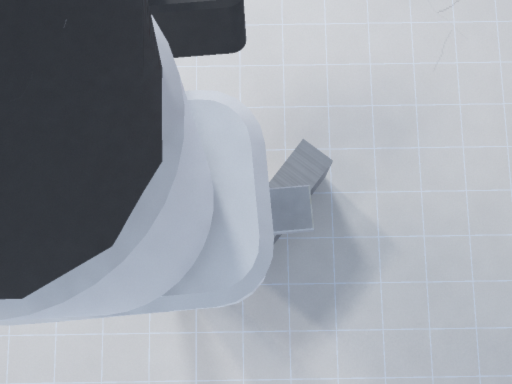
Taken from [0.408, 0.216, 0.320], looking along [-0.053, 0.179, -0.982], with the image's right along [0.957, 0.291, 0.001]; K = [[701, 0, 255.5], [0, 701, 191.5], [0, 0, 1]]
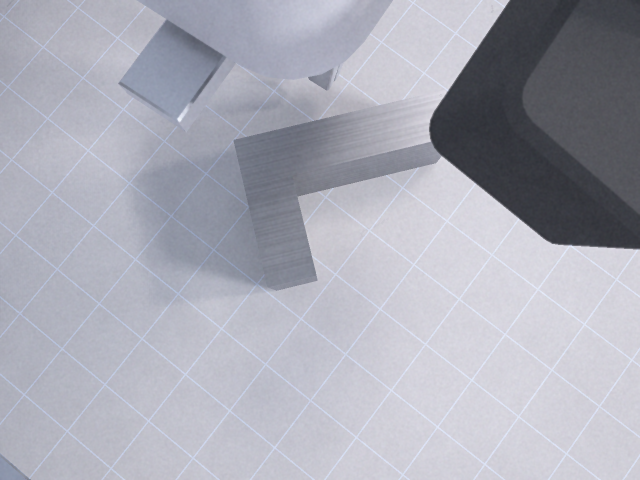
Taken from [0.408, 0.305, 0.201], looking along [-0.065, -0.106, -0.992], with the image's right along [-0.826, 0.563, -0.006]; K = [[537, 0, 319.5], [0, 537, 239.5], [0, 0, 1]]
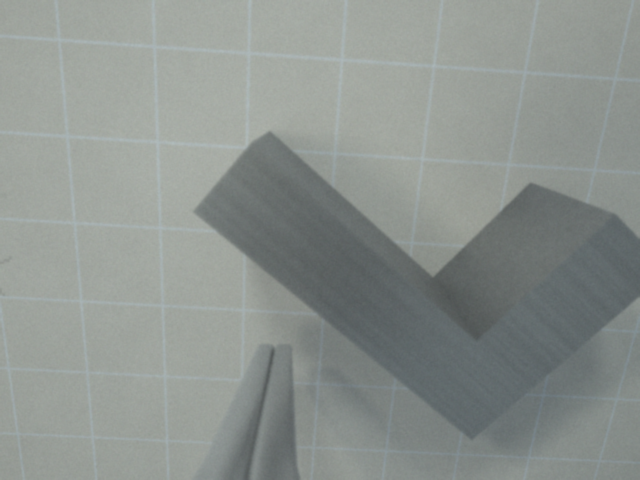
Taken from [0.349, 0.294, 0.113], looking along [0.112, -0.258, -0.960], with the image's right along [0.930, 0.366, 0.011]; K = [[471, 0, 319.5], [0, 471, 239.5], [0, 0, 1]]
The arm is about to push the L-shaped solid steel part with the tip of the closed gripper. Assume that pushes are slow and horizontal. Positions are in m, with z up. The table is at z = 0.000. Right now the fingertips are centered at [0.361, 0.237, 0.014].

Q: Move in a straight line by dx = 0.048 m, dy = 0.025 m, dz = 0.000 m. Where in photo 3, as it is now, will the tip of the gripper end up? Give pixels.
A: [503, 334]

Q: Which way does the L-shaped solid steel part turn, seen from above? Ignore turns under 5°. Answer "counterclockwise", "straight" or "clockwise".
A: counterclockwise

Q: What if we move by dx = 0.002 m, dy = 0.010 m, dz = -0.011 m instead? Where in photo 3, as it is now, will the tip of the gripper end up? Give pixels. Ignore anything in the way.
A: [298, 303]

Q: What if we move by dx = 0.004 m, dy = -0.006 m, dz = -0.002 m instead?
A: [281, 378]

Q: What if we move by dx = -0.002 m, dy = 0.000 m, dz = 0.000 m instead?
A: [268, 355]

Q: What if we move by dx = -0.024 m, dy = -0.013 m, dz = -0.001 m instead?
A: [162, 368]
